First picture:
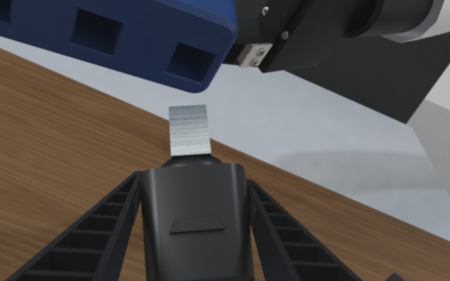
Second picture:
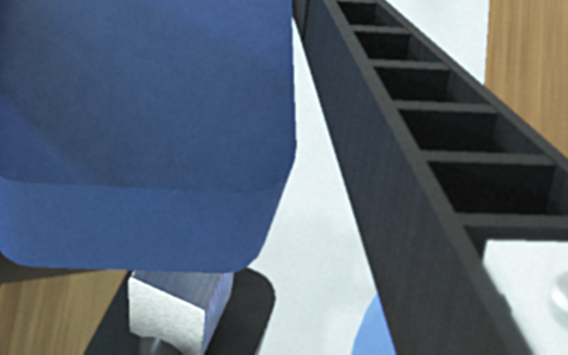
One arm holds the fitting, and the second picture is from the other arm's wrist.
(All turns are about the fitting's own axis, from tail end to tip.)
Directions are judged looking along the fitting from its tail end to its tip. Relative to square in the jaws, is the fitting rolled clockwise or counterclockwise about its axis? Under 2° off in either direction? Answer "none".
Counterclockwise
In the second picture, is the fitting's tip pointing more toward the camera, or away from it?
Toward
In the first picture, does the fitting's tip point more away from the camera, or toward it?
Away
